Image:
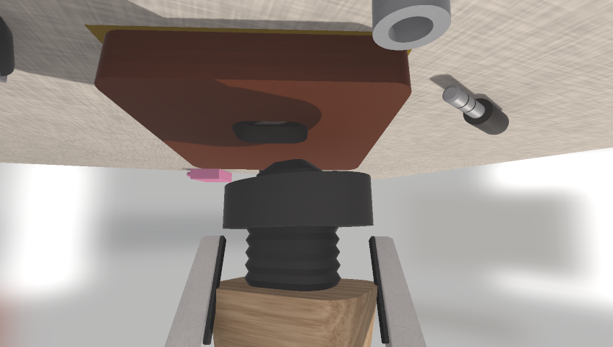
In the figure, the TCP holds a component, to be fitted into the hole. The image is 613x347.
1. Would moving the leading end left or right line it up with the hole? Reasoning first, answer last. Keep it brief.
Leading end at (291, 163), hole at (271, 133)
Gap along the axis ≈ 11.7 mm
Pushed straight in, it lands at (292, 134)
Its miss has a component of 21.1 px right
Scale that way ≈ 2.63 px/mm
Offset = 21.1 / 2.63 = 8.0 mm
=> left
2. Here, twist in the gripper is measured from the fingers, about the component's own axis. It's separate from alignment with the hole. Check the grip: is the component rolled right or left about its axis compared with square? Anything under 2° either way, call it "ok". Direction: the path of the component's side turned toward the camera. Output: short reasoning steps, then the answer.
Across its leading end, its midline runs from (277, 165) to (307, 161)
Square in the fingers, that would run from (274, 163) to (309, 163)
So it's rolled about 31° left
=> left
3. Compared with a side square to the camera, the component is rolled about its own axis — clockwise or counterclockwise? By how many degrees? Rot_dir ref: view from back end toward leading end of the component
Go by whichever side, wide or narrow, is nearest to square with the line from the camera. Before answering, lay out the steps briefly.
Across its leading end, its midline runs from (277, 165) to (307, 161)
Square to the camera, that would run from (274, 163) to (309, 163)
So it's rolled about 32° counterclockwise
=> counterclockwise, 32°
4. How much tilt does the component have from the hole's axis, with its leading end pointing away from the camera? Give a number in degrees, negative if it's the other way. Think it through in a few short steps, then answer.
If it were straight, the component would be seen about 73° from end-on
It's seen about 76° from end-on
Its back end leans 76 - 73 = 3° away from the camera, so its leading end points towards the camera
=> -3
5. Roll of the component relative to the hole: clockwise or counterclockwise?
counterclockwise
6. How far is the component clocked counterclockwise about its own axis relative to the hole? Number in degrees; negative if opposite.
31
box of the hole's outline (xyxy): [232, 121, 308, 143]
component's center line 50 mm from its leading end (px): (292, 308)
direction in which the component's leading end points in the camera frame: [-0.01, -0.98, 0.21]
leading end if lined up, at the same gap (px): (270, 162)
